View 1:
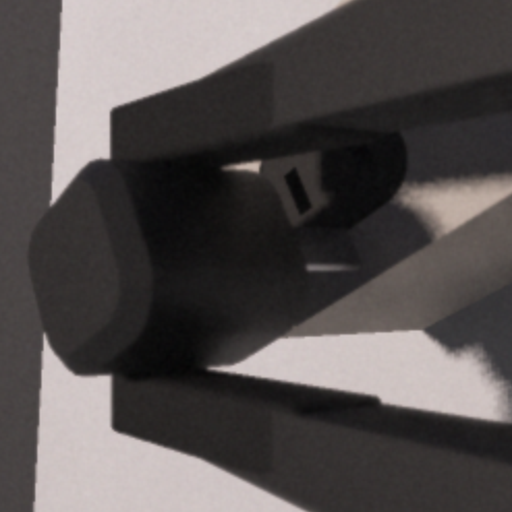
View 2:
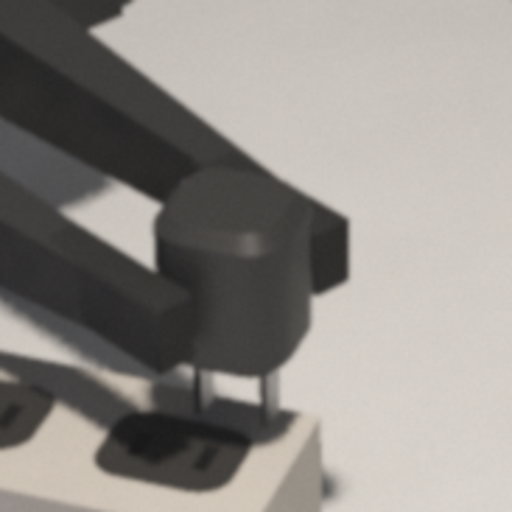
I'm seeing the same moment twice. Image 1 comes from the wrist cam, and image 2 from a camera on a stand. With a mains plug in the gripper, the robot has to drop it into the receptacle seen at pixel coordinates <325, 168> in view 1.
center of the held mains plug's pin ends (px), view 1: (322, 269)
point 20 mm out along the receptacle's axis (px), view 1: (224, 160)
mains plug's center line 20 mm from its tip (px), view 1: (221, 269)
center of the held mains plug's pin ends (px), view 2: (237, 413)
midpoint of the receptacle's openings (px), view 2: (172, 451)
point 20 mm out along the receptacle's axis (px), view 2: (169, 358)
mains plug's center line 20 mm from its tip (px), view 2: (234, 320)
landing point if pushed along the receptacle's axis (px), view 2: (237, 416)
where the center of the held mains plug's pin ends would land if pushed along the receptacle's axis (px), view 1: (326, 269)
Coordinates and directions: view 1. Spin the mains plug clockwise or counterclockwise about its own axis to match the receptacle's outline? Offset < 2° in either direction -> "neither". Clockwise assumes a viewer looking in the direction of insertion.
neither
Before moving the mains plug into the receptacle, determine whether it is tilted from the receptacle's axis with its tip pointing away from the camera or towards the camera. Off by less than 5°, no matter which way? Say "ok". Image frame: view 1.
ok
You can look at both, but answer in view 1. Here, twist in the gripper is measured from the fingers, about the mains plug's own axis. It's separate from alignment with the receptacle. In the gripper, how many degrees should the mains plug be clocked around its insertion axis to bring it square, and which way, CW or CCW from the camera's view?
28.0° CW
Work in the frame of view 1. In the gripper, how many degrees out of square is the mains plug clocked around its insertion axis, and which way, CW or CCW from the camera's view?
28.0° CCW
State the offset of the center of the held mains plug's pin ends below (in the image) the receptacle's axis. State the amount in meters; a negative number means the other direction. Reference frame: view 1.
+0.0154
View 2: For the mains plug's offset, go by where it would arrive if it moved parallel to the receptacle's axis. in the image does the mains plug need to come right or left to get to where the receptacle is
left
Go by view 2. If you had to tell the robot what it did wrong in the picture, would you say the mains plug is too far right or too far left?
I'd say it's too far right.
